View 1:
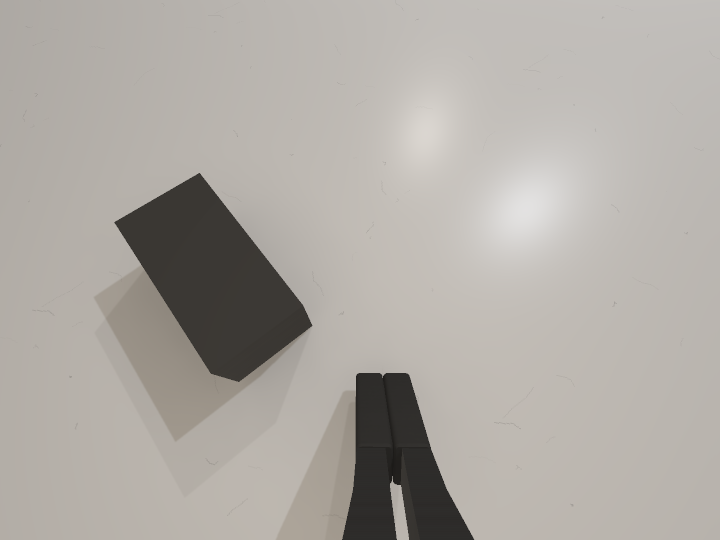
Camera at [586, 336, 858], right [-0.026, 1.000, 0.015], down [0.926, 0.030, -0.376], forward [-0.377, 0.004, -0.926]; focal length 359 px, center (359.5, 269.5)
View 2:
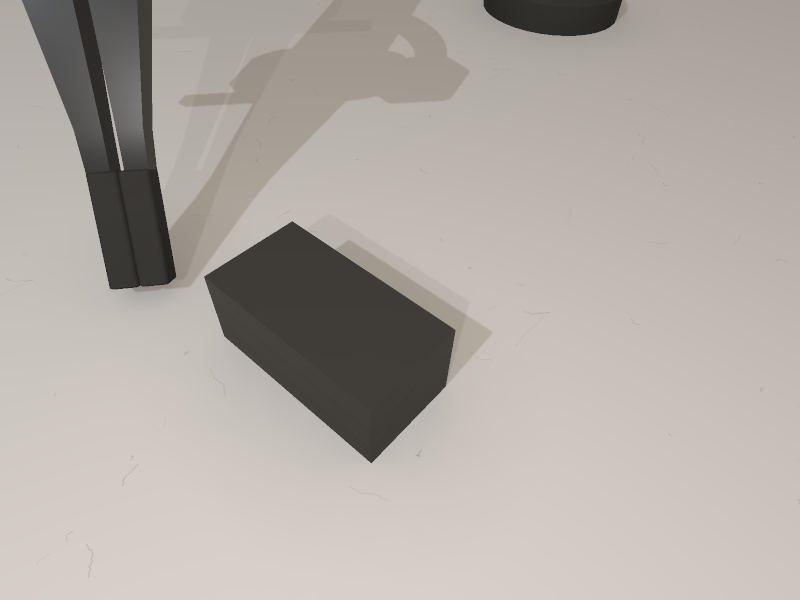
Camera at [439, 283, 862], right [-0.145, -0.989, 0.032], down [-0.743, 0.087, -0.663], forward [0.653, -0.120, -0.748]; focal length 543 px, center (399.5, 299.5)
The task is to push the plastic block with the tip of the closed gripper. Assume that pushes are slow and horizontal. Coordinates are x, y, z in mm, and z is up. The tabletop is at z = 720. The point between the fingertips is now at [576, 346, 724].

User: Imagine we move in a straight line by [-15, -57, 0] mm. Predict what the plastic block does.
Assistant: It slides, and turns clockwise by about 25° (seen from above).
